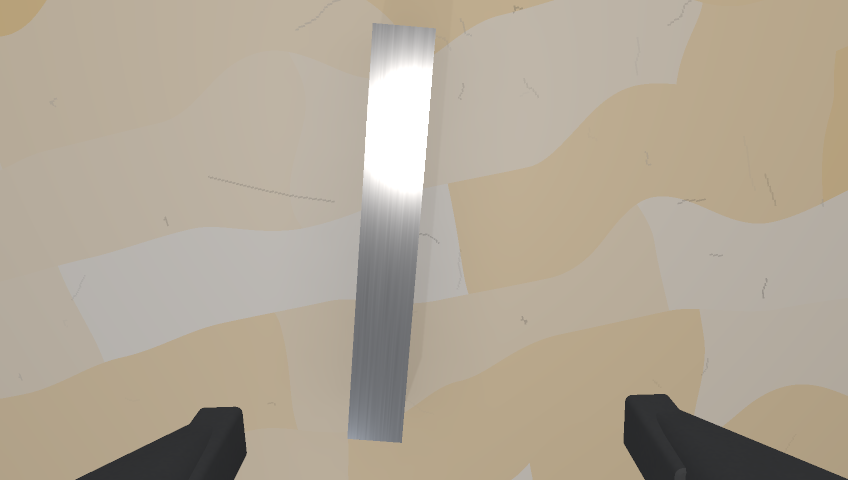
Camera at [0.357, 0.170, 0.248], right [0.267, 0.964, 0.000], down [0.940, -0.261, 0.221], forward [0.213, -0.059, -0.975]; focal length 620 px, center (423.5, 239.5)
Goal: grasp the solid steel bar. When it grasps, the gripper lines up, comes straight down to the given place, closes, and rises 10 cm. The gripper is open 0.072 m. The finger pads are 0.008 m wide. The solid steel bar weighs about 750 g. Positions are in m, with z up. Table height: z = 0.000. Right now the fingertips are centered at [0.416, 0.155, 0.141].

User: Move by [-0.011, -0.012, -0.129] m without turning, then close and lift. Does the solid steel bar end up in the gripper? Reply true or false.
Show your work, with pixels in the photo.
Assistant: Open fingertips: [300, 242] and [484, 236]
Their height above the table: 0.013 m
Way in: clear.
The fingers overlap it by 0.017 m from their tips.
Width at the pads: 0.022 m
Once gripped, the pads press on it about 5° from head-on.
Weight: about 750 g
Center of mass: [390, 240], 0.001 m horizontally from the middle of where it's gripped
The pads can hold that.
Answer: true

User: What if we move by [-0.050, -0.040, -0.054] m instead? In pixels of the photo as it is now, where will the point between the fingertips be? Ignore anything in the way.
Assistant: [233, 191]

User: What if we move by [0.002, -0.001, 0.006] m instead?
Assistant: [429, 452]

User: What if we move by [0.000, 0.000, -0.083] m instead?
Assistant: [429, 292]

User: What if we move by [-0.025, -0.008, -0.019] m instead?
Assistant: [366, 285]

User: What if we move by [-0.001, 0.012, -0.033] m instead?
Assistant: [479, 339]

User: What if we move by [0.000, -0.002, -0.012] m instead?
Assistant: [422, 399]

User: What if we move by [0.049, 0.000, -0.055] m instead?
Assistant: [475, 476]

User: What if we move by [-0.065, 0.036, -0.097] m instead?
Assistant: [485, 62]
